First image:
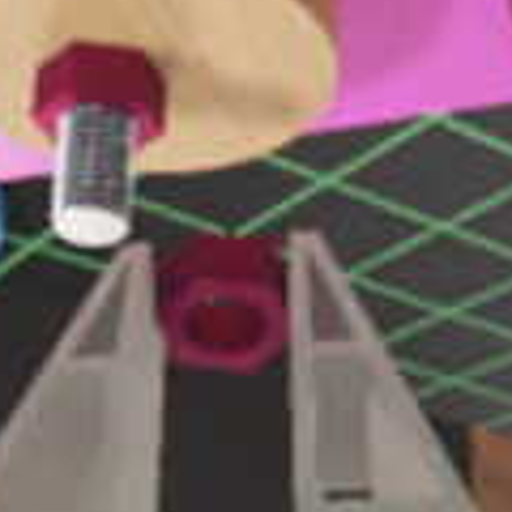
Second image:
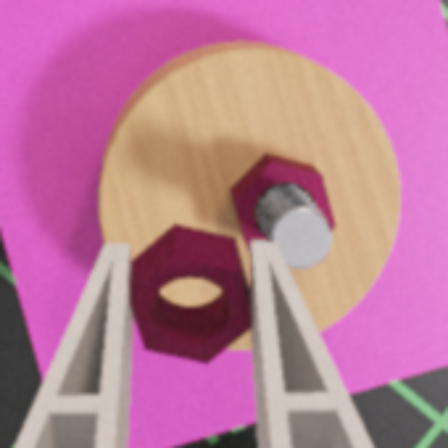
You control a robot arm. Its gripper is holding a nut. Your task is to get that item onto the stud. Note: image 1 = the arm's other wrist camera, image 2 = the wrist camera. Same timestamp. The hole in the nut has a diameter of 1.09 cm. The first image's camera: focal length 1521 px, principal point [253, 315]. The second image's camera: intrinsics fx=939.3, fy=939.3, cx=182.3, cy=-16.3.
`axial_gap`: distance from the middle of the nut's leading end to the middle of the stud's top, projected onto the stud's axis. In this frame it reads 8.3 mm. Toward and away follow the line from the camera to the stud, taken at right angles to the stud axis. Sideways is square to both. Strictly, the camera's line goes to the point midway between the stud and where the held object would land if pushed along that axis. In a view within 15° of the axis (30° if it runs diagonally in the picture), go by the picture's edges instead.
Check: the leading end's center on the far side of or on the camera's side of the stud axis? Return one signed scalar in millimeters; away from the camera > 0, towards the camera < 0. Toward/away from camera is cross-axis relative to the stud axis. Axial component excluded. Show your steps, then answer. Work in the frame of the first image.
The first image: leading end at [225, 275], stud at [91, 227]
The second image: leading end at [190, 274], stud at [302, 239]
Let g be the gap along the axis, d the offset away from the first image's camera, and s the offset to the right in the first image
s ≈ 17.6 mm
In the first image it looks 4.8 mm out along the axis: 0.89 g + 0.45 d - 0.02 s = 4.8
In the second image it looks -4.3 mm out along the axis: 0.34 g - 0.72 d - 0.61 s = -4.3
Solving: g = 8.3 mm, d = -5.0 mm
Answer: -5.0

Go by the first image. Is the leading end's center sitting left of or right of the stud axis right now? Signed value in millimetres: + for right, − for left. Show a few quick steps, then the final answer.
Leading end at [225, 275], stud at [91, 227]
Gap along the axis ≈ 8.3 mm
Pushed straight on, it lands at [227, 217]
Its miss has a component of 135.3 px right
Scale that way ≈ 7.69 px/mm
Offset = 135.3 / 7.69 = 17.6 mm
Answer: 17.6

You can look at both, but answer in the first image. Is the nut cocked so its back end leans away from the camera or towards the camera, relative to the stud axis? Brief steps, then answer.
If it were straight, the nut would be seen about 65° from end-on
It's seen about 47° from end-on
Its back end leans 65 - 47 = 18° towards the camera, so its leading end points away from the camera
Answer: towards
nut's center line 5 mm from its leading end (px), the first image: [225, 305]
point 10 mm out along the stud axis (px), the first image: [85, 296]
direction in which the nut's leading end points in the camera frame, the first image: [-0.02, -0.75, 0.66]
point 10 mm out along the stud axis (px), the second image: [314, 259]
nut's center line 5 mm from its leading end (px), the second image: [190, 295]
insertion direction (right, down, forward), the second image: [-0.06, -0.03, 1.00]
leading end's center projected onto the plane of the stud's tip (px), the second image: [187, 256]
